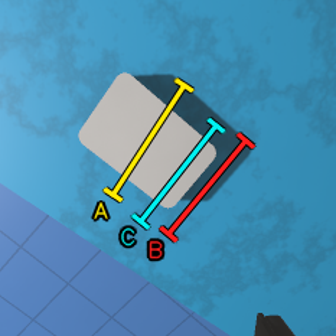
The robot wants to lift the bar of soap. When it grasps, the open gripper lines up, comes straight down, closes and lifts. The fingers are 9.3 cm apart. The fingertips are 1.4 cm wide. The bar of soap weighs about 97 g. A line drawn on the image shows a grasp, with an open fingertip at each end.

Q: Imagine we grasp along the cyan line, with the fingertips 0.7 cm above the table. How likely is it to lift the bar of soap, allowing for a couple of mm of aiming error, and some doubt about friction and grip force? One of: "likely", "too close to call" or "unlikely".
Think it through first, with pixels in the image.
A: Open fingertips: [140, 221] and [216, 125]
Way in: clear.
The fingers overlap it by 1.9 cm from their tips.
Width at the pads: 5.6 cm
Once gripped, the pads press on it head-on.
Weight: about 97 g
Center of mass: [147, 143], 3.3 cm horizontally from the middle of where it's gripped
The pads can hold that.
Answer: likely
